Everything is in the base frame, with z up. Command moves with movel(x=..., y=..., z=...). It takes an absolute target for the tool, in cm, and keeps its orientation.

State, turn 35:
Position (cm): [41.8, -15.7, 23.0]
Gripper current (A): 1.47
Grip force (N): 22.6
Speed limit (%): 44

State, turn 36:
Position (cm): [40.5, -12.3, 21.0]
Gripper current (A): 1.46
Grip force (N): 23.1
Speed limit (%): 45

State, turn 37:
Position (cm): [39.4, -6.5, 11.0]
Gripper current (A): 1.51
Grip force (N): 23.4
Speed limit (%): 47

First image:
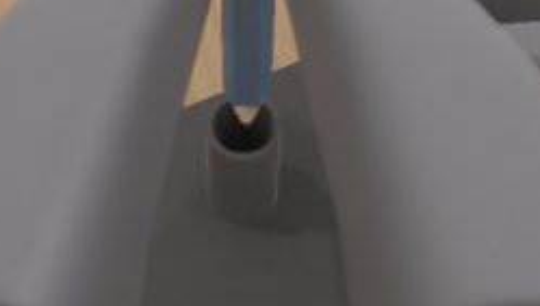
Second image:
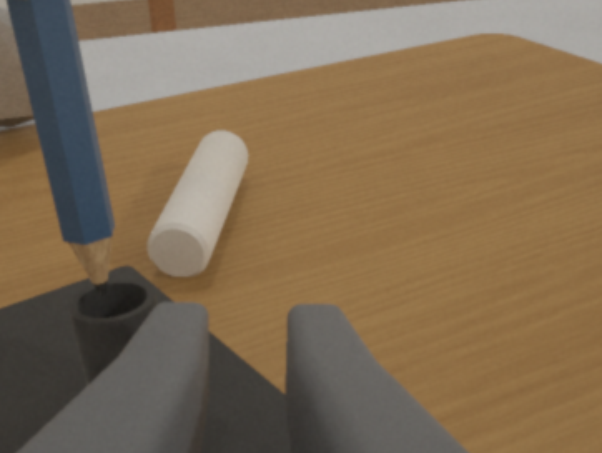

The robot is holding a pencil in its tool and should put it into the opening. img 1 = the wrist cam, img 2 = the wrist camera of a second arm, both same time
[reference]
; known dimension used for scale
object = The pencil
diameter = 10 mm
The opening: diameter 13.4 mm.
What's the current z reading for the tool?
11.0
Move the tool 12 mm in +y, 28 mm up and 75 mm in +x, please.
movel(x=46.9, y=-5.3, z=13.8)
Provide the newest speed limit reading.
47%
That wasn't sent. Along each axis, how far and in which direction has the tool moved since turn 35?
[-2.4, 9.2, -12.0]
